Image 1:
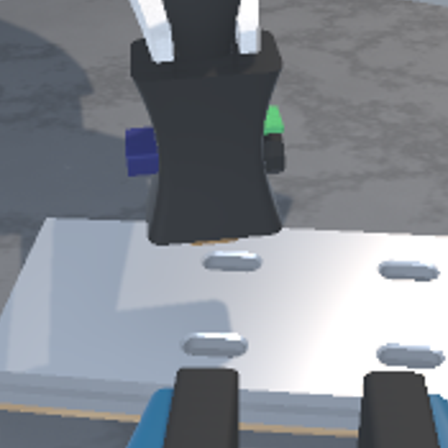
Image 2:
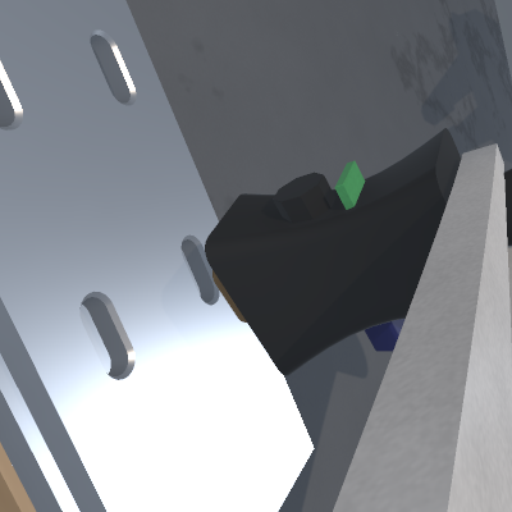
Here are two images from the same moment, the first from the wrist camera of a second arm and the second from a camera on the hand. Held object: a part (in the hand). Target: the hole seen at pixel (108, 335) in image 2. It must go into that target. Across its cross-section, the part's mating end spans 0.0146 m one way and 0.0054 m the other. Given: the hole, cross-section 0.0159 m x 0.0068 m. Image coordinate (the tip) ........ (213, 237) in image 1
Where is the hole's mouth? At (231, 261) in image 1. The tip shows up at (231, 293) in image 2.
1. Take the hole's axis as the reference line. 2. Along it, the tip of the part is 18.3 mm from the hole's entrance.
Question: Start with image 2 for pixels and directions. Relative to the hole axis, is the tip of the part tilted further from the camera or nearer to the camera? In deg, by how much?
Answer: 1° further
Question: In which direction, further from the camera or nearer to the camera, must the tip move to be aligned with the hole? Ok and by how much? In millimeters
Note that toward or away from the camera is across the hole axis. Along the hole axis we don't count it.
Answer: 12.9 mm nearer
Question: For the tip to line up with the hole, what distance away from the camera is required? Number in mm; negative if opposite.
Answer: -12.9
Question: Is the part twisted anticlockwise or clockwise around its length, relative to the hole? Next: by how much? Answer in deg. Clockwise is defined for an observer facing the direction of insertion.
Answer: 14° anticlockwise
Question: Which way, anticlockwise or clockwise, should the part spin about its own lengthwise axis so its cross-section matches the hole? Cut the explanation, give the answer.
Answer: clockwise
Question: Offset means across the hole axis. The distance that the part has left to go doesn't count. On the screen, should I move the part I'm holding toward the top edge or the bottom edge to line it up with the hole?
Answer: bottom
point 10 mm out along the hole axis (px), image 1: (229, 233)
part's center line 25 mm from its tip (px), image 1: (209, 155)
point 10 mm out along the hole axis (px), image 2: (154, 322)
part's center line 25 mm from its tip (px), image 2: (342, 260)
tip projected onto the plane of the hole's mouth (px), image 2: (153, 316)
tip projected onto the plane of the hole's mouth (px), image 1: (217, 290)
